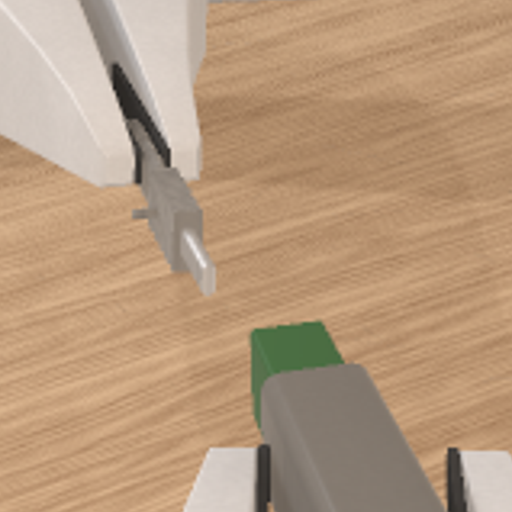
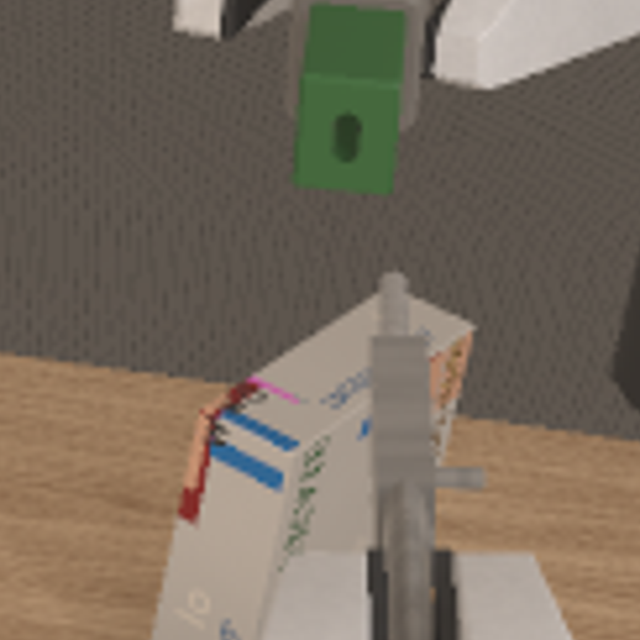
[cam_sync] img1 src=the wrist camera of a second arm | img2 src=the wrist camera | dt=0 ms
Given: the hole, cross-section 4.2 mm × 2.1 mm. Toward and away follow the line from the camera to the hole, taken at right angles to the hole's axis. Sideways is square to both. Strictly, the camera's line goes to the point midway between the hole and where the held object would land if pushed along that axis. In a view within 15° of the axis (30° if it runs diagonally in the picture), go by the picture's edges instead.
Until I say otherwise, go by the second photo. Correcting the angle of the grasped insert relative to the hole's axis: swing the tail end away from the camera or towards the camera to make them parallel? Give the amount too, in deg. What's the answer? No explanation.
1 degree away
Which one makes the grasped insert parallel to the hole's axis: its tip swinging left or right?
right
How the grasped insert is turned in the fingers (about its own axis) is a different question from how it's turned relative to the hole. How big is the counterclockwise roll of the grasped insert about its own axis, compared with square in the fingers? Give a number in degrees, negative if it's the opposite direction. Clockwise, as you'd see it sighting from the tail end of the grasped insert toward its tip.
0
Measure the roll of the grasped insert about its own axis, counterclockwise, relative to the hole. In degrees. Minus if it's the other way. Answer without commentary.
4
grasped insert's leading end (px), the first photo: (209, 280)
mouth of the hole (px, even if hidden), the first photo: (287, 367)
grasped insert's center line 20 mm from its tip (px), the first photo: (170, 209)
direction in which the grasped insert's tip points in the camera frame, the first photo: [0.28, 0.22, -0.94]
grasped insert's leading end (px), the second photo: (393, 295)
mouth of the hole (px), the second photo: (346, 137)
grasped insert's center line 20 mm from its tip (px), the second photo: (402, 482)
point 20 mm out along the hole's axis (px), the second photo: (330, 291)
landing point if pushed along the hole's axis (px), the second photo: (404, 137)
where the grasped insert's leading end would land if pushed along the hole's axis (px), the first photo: (245, 367)
